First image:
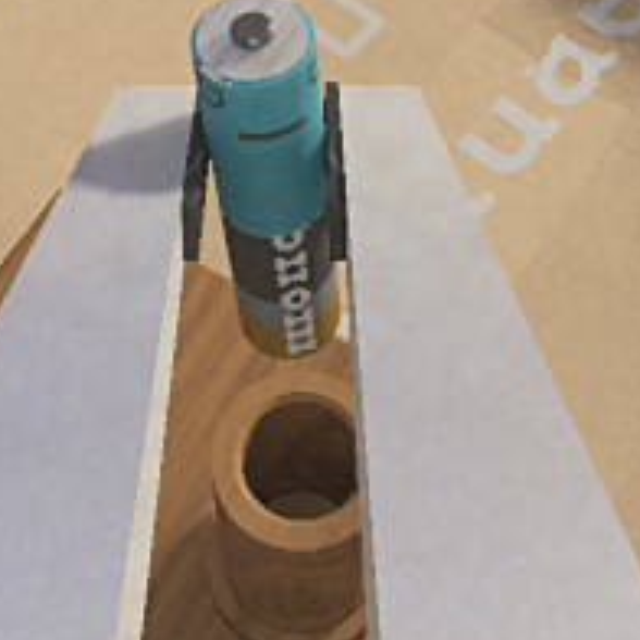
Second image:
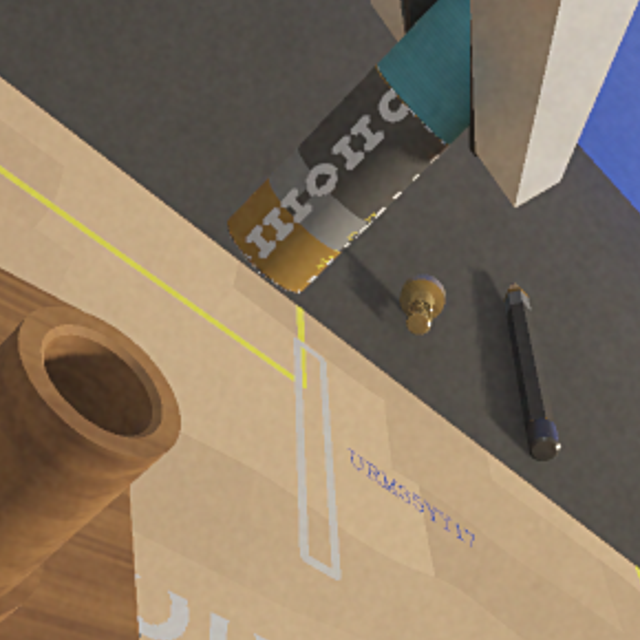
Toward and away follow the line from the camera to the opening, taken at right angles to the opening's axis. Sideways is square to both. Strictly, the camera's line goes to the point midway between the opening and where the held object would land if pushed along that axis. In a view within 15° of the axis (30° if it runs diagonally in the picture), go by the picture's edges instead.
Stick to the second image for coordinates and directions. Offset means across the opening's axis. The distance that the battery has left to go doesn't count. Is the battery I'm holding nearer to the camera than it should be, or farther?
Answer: It's farther than it should be.
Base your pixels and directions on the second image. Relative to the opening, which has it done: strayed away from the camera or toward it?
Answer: away
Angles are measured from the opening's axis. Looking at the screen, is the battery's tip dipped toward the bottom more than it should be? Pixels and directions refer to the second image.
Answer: Yes
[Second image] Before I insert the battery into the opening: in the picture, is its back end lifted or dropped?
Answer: Lifted
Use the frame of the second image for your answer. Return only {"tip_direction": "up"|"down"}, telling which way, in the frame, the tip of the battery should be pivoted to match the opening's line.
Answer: {"tip_direction": "up"}
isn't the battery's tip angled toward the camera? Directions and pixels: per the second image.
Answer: yes
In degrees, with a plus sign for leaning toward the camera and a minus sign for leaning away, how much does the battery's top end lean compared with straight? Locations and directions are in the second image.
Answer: -5°
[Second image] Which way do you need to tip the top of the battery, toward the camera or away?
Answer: toward
